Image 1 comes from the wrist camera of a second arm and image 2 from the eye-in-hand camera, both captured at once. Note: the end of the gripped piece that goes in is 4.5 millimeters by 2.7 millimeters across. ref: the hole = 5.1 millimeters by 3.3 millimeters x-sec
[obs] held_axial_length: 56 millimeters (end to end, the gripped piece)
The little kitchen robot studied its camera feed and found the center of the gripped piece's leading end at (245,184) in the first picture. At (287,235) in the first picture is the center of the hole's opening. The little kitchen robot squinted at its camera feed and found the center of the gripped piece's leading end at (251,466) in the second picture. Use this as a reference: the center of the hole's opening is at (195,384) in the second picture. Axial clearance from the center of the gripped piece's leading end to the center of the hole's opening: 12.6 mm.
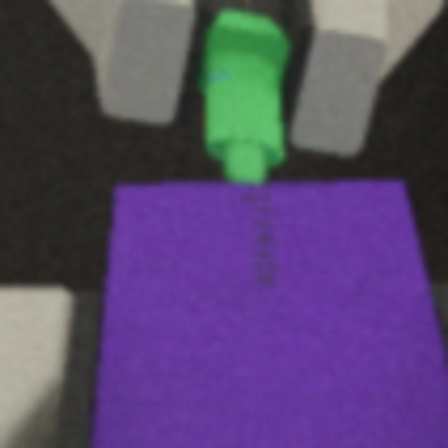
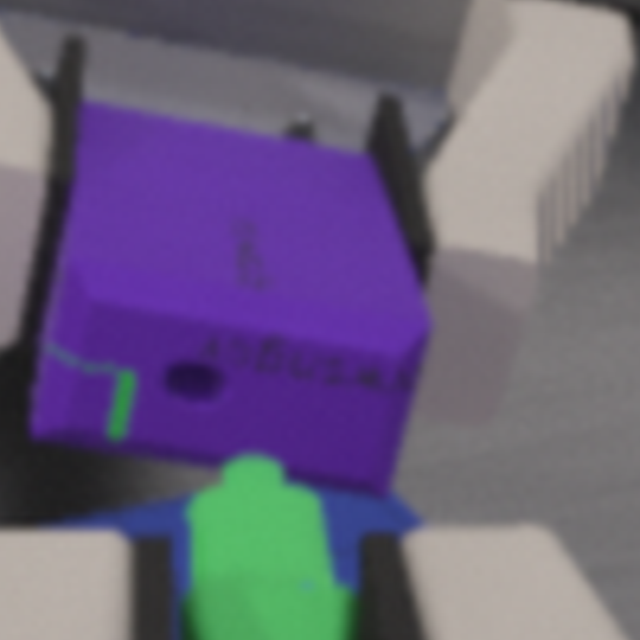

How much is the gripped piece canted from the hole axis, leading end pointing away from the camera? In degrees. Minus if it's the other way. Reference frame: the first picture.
1
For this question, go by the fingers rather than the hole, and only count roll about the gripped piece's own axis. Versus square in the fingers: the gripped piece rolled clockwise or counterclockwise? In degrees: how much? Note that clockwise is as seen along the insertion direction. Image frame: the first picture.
Unclear from this view: somewhere between 12° clockwise and 16° counterclockwise. A closer look or another angle would help.
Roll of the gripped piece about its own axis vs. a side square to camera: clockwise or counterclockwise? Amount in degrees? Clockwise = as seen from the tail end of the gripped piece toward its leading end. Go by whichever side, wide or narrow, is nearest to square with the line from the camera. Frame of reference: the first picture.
Can't tell exactly from this view: probably between 1° clockwise and 28° counterclockwise. I'd look again from closer, or from another side.
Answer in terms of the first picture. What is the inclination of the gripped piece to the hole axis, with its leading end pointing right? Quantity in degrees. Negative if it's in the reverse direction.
-1
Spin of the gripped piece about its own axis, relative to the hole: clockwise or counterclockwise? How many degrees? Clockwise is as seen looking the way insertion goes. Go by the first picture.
Hard to tell from this view: somewhere between 4° counterclockwise and 33° counterclockwise. I'd look again from closer, or from another side.
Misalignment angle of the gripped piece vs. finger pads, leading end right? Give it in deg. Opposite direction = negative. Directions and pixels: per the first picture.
-1
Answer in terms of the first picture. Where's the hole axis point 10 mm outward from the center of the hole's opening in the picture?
(282,189)
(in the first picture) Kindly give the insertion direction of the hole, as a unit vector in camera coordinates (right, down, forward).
[0.00, 0.38, -0.92]
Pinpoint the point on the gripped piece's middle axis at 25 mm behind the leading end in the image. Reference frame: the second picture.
(265,614)
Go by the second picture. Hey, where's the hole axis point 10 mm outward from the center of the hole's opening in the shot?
(198,432)
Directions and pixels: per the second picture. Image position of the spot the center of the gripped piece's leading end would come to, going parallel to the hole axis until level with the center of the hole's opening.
(243,403)
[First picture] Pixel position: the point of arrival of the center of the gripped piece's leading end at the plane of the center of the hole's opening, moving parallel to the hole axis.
(248,242)
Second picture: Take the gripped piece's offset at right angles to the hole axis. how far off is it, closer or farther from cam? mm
farther, 2.0 mm
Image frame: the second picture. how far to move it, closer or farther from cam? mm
closer, 2.0 mm
